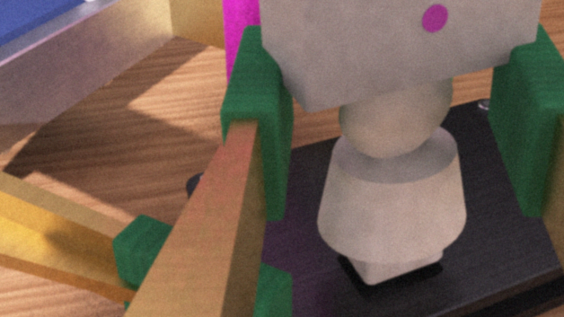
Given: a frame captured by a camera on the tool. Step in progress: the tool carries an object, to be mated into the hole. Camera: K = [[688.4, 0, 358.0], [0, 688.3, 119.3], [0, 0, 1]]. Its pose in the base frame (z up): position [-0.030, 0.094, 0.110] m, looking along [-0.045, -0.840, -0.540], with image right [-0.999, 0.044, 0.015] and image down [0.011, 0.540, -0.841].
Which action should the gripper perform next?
It's lined up and straight, so slide it straight in.
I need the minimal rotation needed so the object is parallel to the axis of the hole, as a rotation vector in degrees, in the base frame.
[0, 0, 0]
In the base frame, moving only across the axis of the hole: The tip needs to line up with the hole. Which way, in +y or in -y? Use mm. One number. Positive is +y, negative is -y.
0.1
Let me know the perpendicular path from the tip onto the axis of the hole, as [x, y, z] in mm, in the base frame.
[0.1, 0.1, 0.0]
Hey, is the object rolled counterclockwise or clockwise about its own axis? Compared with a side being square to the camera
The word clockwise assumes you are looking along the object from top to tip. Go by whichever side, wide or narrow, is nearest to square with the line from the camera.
counterclockwise
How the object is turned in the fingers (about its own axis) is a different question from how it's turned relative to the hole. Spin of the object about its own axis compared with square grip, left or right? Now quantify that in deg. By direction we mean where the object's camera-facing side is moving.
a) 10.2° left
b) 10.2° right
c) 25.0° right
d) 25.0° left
c
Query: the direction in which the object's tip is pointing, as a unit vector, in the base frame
[-0.01, 0.00, -1.00]
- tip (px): (390, 252)
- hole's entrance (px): (389, 263)
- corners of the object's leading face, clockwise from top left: (340, 245), (410, 221), (442, 259), (367, 286)
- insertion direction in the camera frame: [-0.01, 0.84, 0.54]
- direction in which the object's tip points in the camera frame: [-0.01, 0.84, 0.54]
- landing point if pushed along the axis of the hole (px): (390, 262)
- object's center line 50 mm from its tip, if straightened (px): (403, 15)
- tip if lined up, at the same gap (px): (390, 252)
